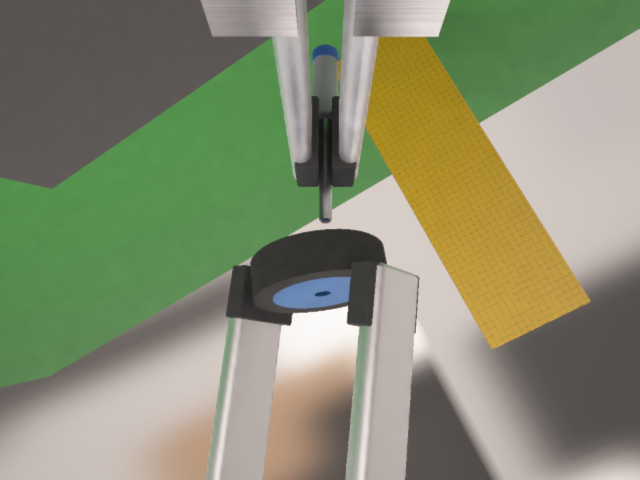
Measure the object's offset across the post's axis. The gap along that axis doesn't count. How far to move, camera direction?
1.6 mm toward the camera.
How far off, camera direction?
1.6 mm too far from the camera.
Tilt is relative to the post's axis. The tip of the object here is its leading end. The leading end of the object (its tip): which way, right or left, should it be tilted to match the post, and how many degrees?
Right, 8°
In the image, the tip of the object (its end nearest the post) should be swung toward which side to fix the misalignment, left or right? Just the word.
right
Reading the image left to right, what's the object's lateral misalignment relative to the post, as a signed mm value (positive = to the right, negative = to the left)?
-2.8 mm
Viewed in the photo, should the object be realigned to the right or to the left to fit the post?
Right
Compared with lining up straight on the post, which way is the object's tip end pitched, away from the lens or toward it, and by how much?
Away from the lens, 6°
